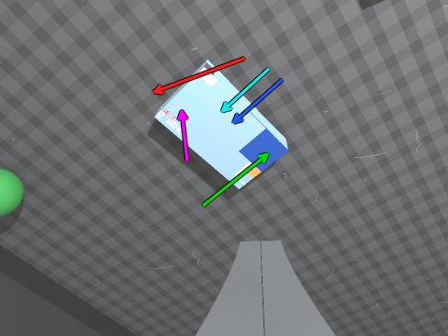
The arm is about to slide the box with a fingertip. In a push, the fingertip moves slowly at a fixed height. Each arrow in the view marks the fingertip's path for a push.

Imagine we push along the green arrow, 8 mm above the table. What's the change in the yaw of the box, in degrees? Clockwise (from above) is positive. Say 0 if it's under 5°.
-35
